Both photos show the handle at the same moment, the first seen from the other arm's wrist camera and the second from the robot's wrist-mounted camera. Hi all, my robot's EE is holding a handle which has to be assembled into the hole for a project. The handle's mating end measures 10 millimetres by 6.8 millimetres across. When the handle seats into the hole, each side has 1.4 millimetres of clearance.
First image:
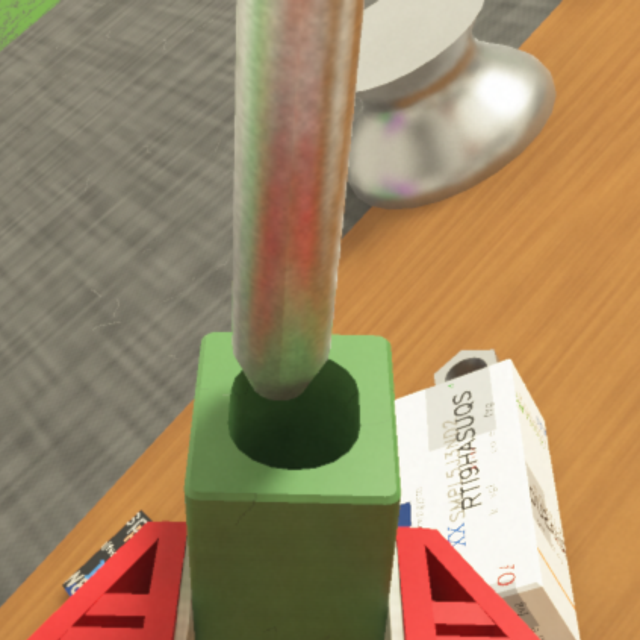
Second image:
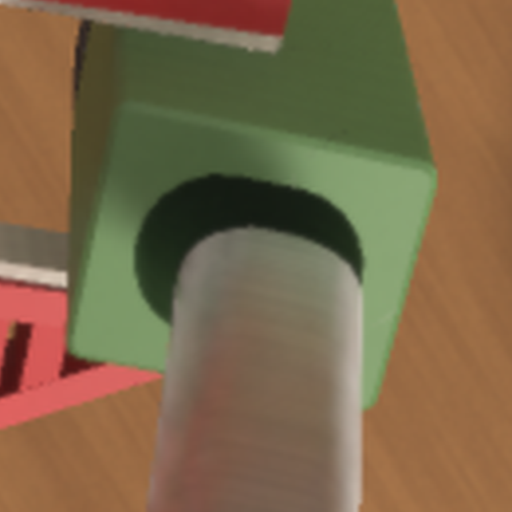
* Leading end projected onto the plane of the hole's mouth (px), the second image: (269, 247)
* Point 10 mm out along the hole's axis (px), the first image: (297, 297)
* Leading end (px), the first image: (279, 370)

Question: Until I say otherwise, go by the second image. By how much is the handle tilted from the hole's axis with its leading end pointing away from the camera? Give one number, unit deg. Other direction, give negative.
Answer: -1

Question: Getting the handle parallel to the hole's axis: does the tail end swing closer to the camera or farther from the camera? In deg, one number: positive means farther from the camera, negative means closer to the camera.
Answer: -1

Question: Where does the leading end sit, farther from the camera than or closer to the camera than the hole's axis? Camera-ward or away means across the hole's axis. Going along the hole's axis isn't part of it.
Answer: Closer
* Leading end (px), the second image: (271, 267)
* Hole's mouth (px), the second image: (248, 264)
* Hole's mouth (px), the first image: (294, 407)
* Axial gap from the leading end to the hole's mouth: 2.8 mm

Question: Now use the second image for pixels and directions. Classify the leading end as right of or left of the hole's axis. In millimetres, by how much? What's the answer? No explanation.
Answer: 1.2 mm right

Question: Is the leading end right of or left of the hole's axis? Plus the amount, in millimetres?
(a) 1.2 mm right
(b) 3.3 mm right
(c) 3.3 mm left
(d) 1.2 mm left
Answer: a
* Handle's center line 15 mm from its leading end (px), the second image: (262, 387)
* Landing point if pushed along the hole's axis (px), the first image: (279, 399)

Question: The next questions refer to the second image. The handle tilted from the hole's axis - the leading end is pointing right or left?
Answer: Right

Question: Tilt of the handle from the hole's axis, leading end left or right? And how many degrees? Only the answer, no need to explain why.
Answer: 4° right
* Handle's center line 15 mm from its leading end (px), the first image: (289, 199)

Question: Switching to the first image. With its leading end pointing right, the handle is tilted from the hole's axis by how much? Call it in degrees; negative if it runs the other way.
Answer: -2

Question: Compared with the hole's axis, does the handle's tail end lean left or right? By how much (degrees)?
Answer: 2° right
